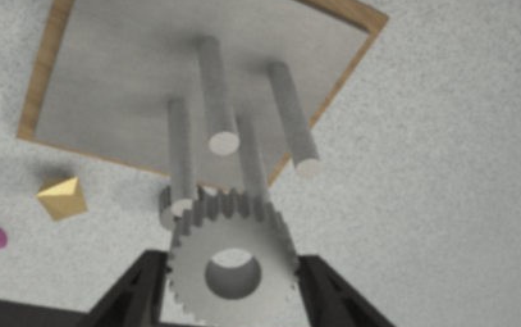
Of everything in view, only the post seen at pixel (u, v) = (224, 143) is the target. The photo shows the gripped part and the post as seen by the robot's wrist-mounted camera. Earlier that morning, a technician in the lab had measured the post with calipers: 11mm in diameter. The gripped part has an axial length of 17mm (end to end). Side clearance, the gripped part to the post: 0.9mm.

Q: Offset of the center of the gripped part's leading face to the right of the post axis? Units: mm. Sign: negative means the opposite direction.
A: -2.4

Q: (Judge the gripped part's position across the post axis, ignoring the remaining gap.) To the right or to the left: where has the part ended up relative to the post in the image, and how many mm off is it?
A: To the left, 2.4 mm

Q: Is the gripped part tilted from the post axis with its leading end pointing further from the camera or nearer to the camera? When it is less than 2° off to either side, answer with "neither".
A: Further

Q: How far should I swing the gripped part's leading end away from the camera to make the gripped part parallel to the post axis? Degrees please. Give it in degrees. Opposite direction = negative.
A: -28.6

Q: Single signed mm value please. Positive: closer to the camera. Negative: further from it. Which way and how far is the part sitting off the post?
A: 23.0

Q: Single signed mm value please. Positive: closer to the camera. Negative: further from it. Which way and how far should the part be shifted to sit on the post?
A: -23.0
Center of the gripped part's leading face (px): (230, 244)
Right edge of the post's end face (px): (239, 141)
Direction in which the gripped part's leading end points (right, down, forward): [0.02, -0.34, 0.94]
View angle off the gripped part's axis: 23.8°
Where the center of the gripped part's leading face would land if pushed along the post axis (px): (209, 94)
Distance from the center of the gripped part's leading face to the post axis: 23.1 mm
